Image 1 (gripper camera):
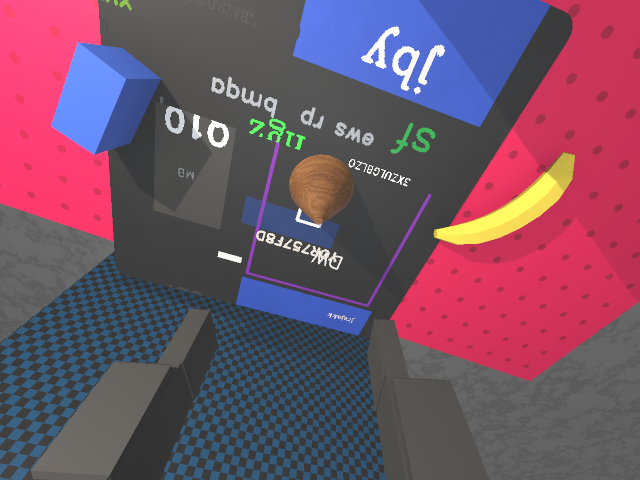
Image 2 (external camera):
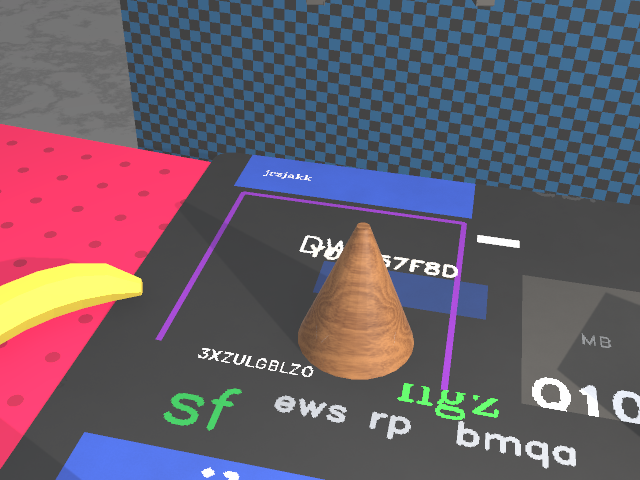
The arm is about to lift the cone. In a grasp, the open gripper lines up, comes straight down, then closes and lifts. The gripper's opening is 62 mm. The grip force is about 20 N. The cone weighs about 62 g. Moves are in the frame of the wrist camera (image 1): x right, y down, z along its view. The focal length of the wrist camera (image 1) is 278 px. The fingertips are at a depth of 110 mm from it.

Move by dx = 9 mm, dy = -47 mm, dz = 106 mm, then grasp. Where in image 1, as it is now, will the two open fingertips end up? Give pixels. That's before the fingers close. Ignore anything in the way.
[277, 224] and [356, 229]

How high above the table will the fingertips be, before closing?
85 mm

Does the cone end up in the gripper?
No.

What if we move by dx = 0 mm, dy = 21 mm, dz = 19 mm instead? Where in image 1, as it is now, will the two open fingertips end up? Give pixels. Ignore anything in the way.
[230, 359] and [362, 366]

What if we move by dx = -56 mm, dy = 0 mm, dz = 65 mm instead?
[163, 295] and [261, 301]
